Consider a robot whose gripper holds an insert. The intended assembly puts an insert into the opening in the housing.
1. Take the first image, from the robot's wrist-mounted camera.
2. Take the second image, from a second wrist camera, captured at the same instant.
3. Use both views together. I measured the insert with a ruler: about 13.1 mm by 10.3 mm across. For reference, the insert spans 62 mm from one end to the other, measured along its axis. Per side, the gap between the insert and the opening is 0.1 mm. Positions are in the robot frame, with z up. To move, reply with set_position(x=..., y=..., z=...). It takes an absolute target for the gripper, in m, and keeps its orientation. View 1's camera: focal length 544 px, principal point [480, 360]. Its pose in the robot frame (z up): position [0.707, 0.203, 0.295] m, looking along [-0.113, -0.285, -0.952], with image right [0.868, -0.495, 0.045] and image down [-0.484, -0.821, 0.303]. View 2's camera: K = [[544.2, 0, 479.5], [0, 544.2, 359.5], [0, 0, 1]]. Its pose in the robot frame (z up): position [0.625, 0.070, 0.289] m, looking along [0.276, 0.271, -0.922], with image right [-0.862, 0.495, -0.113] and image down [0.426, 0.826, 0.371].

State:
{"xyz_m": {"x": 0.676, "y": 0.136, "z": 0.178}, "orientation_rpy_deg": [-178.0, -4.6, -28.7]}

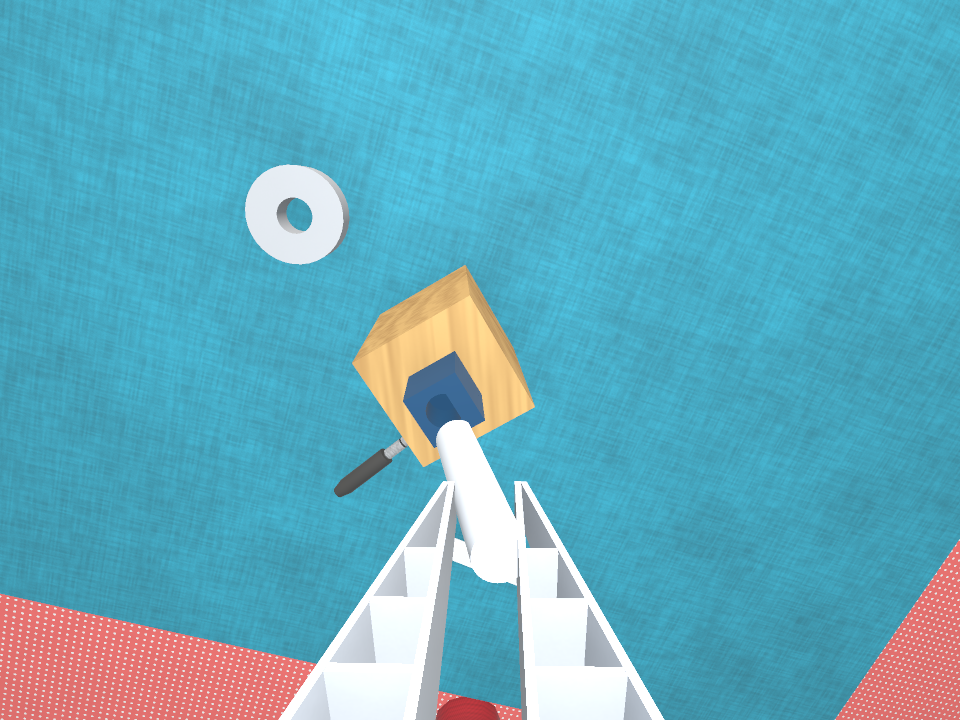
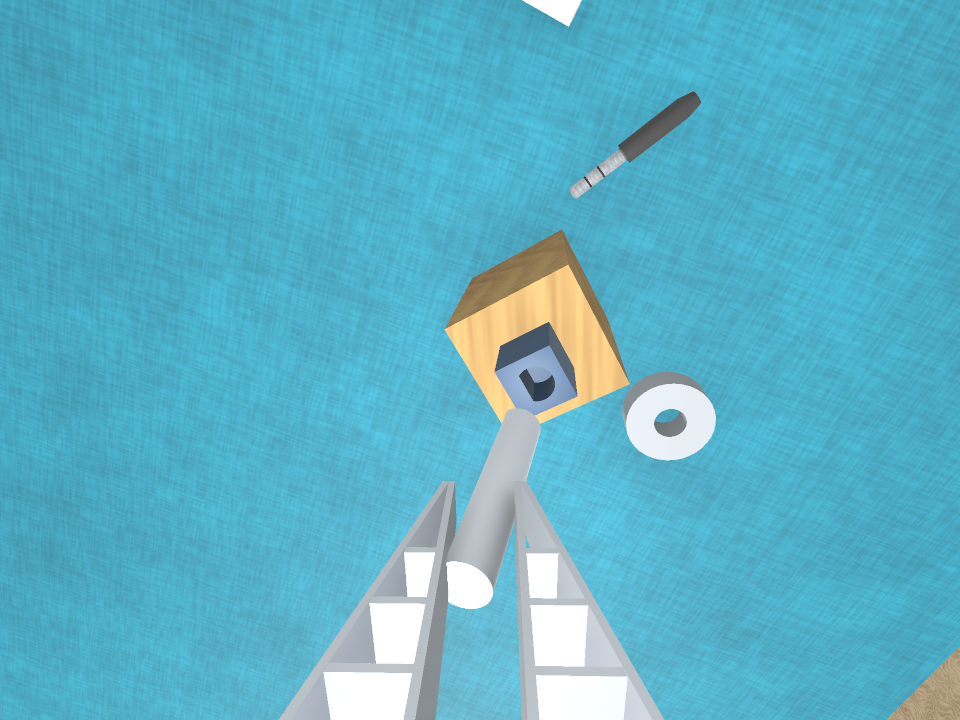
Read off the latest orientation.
[-178.0, -4.6, -28.7]

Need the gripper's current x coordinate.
0.676 m
